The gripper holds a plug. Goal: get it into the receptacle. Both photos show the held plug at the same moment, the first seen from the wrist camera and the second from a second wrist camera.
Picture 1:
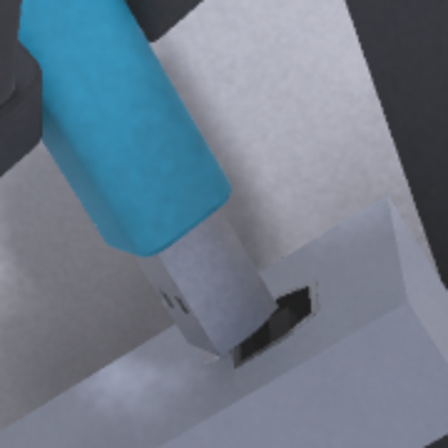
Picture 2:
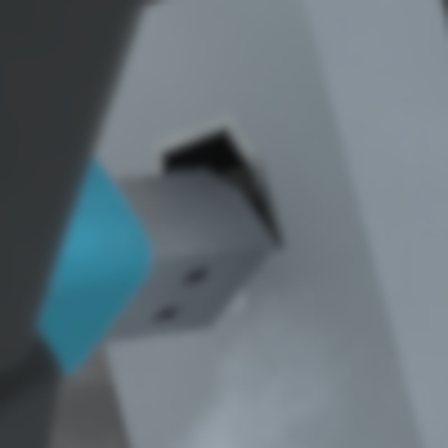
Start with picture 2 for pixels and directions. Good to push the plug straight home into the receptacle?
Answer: No. Tilt the plug's rear end 2.9° down in the image and 2.2° closer to the camera, pivoting on its tip. Turn it 27.4° clockwise, as seen from its rear end. Move the plug 3.0 mm up in the image and 1.5 mm farther from the camera. Then push it straight in.
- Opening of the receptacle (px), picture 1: [275, 320]
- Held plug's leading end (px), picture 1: [236, 328]
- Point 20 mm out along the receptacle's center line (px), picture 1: [155, 145]
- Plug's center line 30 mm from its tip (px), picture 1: [64, 44]
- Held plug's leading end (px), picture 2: [215, 243]
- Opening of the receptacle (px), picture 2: [209, 196]
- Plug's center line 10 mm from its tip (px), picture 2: [99, 256]
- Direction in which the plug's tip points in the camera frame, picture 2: [0.79, -0.12, 0.59]
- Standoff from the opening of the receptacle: 1.8 mm
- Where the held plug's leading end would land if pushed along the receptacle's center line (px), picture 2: [234, 240]
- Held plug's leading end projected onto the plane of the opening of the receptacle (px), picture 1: [246, 343]

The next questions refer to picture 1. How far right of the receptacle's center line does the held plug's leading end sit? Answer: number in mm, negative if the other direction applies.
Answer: -3.3

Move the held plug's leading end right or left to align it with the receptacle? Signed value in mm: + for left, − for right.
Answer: -3.3

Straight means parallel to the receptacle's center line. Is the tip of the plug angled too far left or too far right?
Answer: Too far left

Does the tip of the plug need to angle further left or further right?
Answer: Further right
